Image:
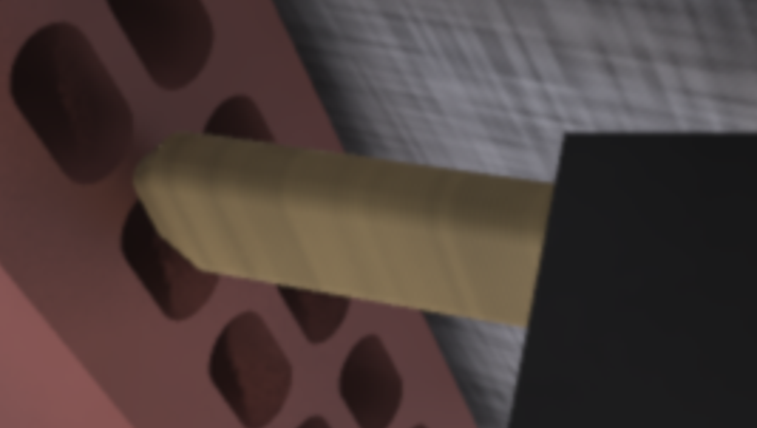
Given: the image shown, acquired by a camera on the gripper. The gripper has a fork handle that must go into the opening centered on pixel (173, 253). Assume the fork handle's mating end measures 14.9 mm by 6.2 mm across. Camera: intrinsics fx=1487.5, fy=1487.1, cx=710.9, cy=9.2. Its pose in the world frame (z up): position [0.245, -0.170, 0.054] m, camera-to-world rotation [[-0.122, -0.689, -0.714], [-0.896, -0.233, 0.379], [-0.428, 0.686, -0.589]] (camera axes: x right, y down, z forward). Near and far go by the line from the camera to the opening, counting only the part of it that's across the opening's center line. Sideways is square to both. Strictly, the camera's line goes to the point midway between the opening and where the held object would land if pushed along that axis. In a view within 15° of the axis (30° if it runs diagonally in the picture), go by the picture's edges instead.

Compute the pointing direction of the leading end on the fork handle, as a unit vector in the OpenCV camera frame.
[-0.93, -0.08, 0.36]
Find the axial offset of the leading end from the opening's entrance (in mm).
0.7 mm
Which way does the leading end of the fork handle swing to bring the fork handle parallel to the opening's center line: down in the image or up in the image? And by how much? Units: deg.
Up, 9°
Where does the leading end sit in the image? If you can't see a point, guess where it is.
(159, 196)
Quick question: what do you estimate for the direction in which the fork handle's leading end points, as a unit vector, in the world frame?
[-0.09, 0.99, 0.13]
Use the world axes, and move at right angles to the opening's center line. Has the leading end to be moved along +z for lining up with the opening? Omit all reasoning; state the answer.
Yes
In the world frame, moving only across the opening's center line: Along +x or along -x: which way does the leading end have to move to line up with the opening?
-x
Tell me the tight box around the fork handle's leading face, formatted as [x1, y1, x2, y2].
[134, 154, 184, 237]
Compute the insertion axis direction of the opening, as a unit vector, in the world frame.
[0.00, 1.00, 0.00]
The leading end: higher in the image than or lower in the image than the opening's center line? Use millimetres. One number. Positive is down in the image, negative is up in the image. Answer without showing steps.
-4.3
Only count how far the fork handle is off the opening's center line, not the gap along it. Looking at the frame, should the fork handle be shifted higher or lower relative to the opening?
Lower
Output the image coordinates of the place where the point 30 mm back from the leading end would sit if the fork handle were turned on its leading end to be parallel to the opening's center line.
(433, 298)
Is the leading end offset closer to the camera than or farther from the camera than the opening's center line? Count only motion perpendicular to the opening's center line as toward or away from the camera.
Closer
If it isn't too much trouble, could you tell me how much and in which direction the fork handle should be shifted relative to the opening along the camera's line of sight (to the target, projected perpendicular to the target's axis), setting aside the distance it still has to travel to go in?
6.1 mm away from the camera
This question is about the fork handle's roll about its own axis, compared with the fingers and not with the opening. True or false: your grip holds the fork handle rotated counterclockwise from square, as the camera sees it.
True
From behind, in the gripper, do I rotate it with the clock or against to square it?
with
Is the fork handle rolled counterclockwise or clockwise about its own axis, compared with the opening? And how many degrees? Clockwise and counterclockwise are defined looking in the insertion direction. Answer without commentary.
Clockwise, 8°
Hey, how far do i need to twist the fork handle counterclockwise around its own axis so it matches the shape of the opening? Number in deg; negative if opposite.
8
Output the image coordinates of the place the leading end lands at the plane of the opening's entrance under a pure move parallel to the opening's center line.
(153, 194)
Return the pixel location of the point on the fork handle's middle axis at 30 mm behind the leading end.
(446, 241)
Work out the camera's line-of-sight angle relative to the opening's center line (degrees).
52°
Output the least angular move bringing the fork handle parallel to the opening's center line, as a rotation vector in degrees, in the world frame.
[-7, 0, -5]
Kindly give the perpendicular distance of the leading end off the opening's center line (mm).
7.4 mm
